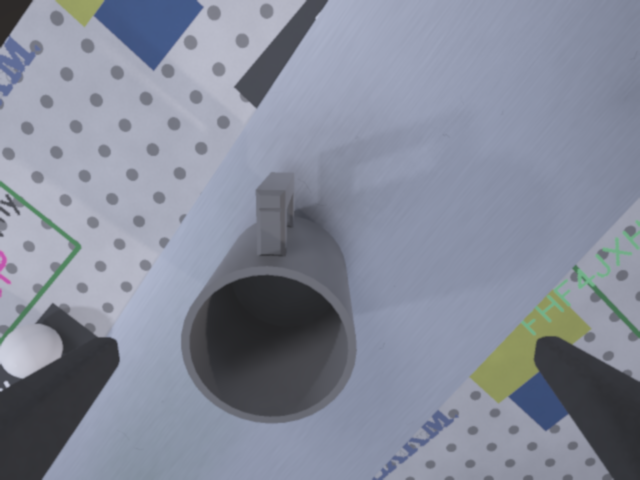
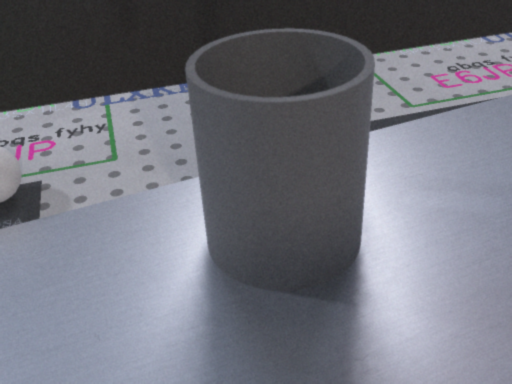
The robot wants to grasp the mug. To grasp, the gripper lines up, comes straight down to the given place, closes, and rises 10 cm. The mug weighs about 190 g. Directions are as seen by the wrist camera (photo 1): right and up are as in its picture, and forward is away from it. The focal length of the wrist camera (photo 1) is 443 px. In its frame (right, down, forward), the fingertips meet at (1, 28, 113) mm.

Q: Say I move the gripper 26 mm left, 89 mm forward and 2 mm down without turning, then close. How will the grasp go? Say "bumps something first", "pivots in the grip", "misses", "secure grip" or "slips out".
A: secure grip
